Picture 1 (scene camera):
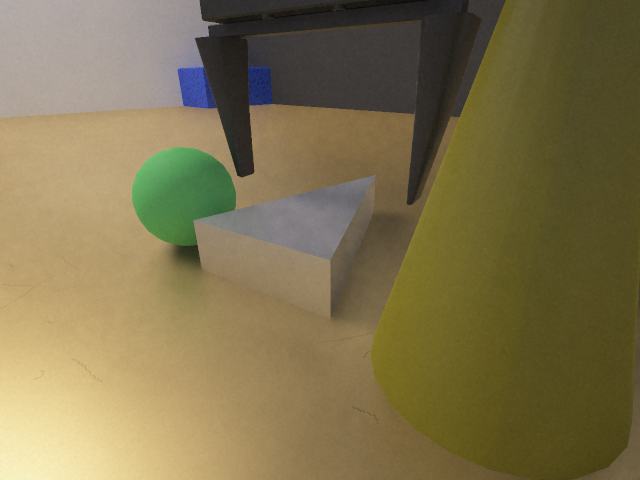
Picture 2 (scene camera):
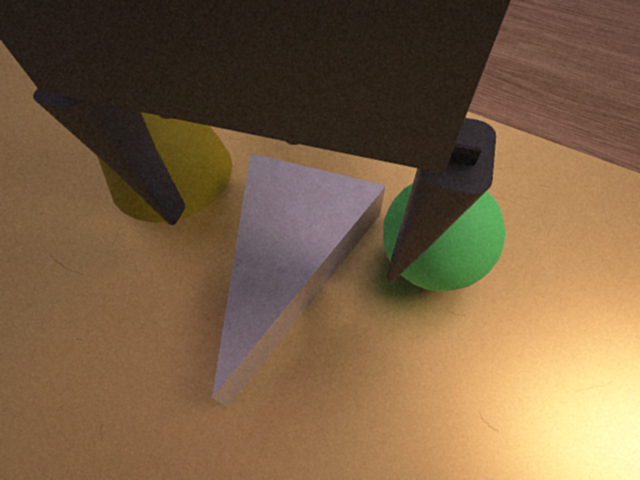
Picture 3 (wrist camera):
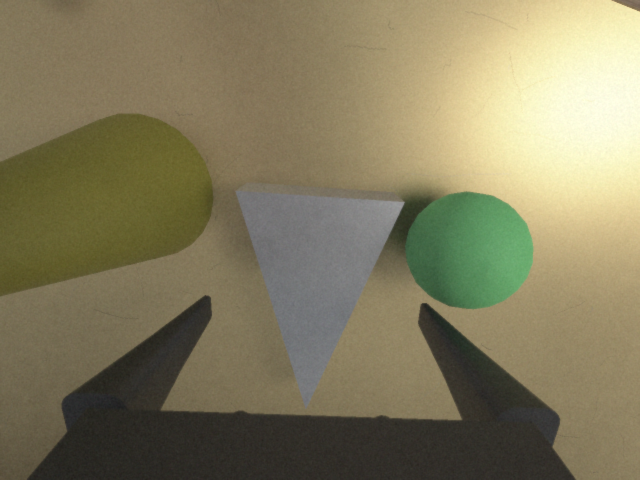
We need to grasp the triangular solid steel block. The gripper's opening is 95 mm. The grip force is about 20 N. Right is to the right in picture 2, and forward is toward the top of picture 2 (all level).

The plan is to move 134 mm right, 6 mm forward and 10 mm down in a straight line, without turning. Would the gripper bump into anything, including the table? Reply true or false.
true
